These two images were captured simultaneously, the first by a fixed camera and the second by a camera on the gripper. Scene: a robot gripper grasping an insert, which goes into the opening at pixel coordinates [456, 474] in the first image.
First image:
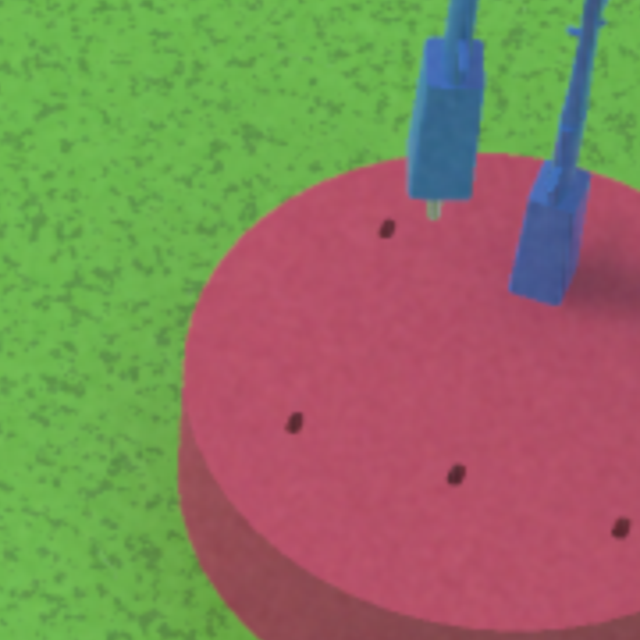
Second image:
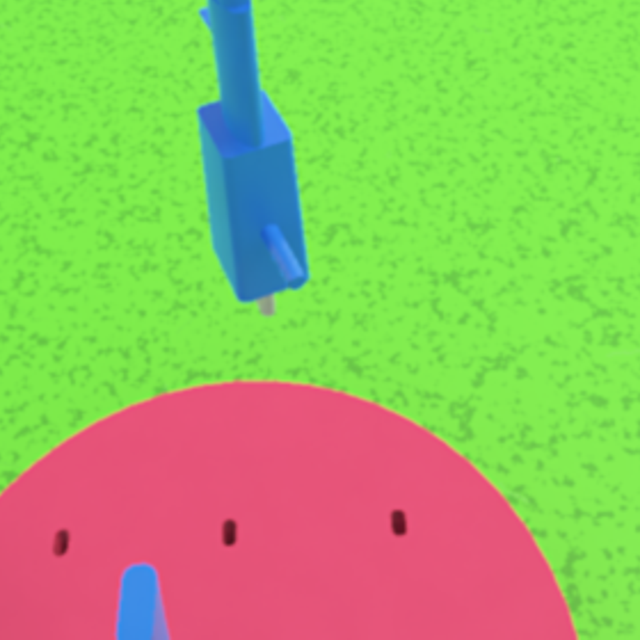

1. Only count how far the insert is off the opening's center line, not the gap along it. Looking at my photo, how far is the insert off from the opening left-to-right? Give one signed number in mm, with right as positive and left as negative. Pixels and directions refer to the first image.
-10.2 mm
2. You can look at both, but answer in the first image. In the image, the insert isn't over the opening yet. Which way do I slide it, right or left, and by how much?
Right, 10.2 mm
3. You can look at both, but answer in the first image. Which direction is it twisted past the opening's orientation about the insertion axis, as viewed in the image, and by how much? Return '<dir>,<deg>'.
counterclockwise,20
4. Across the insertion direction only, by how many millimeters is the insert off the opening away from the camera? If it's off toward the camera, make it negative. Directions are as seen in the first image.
+3.7 mm
